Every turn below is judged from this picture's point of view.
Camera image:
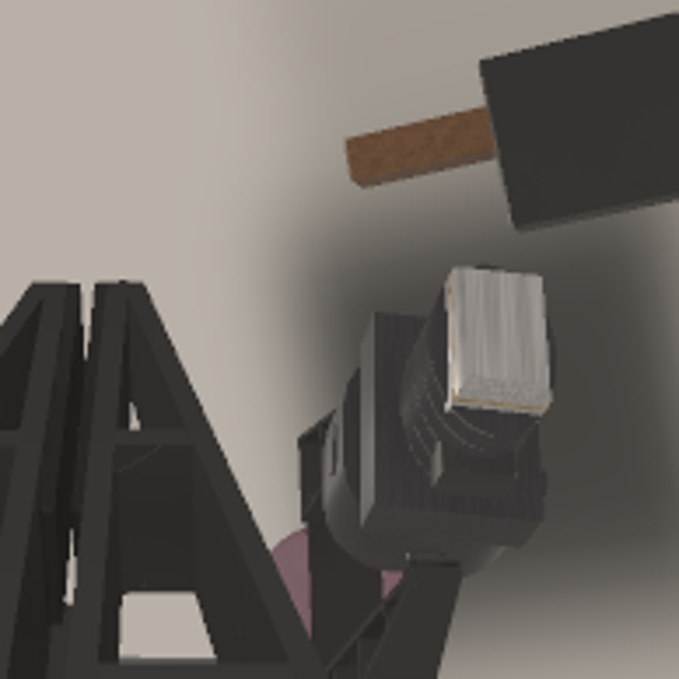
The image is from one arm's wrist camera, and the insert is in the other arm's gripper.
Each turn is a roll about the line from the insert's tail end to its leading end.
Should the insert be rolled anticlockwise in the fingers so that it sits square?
yes
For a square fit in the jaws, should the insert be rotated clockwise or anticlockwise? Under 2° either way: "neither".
anticlockwise
